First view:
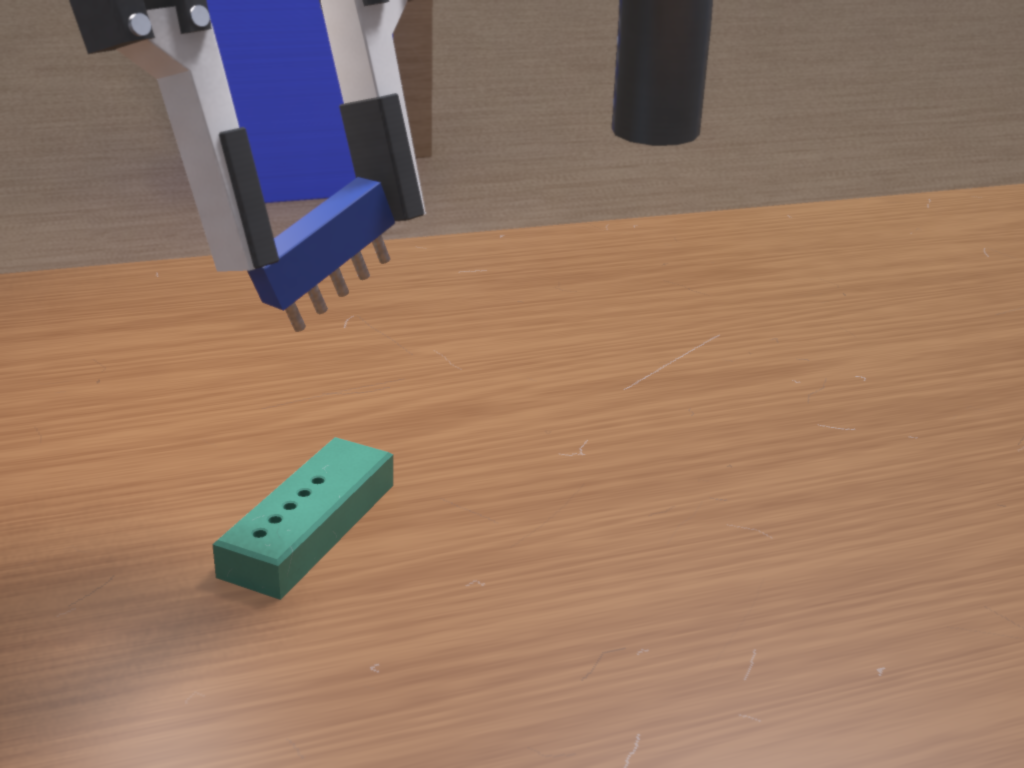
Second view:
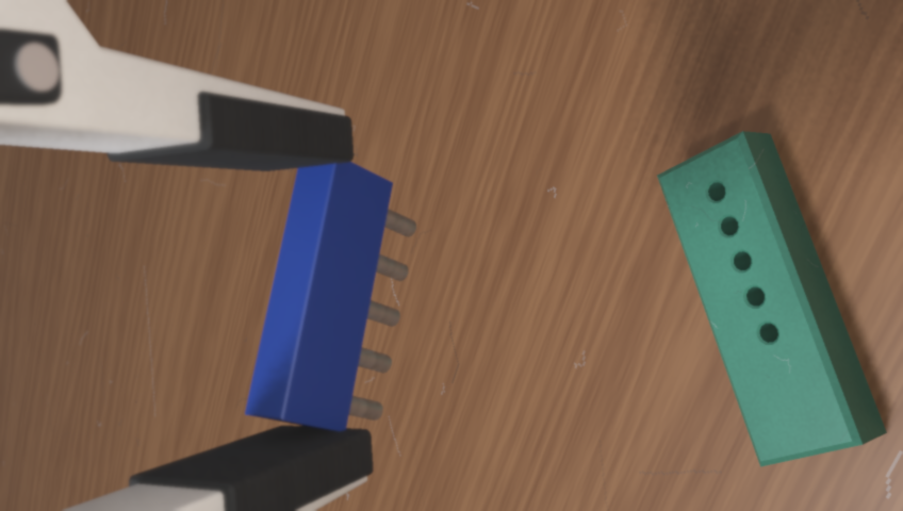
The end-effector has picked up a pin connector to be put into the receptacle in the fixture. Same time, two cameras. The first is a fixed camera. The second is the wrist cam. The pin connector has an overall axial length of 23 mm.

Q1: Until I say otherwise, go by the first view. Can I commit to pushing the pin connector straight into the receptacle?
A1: No. Swing the pin connector's tail end 18 degrees to the right and 8 degrees away from the viewer, pivoting on its leading end. Roll it 19 degrees anticlockwise, as seen from its tail end. Move the pin connector 18.1 mm to the left and 15.5 mm away from the viewer. Then guide it straight in.

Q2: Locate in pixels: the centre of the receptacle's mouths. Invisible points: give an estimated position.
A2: (289, 505)

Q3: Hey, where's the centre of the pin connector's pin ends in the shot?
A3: (343, 293)

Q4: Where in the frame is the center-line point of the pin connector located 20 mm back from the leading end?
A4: (317, 231)

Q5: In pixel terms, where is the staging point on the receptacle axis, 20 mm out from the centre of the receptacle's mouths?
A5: (286, 450)

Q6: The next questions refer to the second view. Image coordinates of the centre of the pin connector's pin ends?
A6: (393, 317)

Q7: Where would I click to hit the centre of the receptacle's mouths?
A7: (741, 261)

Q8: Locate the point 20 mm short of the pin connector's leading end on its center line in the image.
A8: (306, 288)

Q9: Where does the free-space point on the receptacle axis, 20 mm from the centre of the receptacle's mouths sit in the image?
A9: (691, 266)

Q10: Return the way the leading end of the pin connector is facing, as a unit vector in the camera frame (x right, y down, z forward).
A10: [0.63, 0.28, 0.73]

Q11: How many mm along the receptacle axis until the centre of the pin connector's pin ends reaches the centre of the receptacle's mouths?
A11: 77.7 mm

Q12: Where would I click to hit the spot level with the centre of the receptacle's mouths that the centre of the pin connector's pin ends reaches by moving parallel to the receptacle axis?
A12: (648, 284)

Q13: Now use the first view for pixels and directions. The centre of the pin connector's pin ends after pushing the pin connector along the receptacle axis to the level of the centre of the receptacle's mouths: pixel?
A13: (351, 530)

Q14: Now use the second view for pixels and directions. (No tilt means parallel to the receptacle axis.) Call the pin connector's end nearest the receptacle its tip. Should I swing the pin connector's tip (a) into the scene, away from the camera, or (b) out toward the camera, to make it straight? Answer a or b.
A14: b

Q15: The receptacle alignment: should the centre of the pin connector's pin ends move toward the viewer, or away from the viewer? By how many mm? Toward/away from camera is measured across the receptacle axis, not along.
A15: toward, 23.6 mm

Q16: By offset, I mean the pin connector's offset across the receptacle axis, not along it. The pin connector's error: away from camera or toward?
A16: Away from the camera.

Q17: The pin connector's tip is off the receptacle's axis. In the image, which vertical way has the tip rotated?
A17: Down

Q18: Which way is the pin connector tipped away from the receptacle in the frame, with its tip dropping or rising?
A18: dropping
